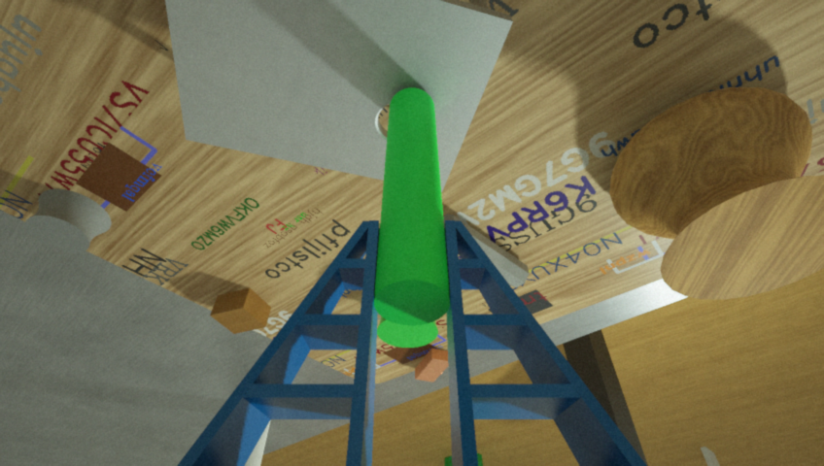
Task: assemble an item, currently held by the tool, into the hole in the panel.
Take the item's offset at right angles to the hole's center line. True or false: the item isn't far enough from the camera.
True
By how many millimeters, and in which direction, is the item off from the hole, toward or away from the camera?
6.8 mm toward the camera
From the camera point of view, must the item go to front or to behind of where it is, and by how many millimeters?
To behind, 6.8 mm
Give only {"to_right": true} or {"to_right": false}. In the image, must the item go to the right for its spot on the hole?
{"to_right": false}
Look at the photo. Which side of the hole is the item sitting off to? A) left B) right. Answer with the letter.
B
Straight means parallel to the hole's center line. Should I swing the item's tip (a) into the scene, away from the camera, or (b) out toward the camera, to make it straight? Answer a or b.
b
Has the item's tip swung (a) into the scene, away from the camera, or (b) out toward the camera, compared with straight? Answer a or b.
a
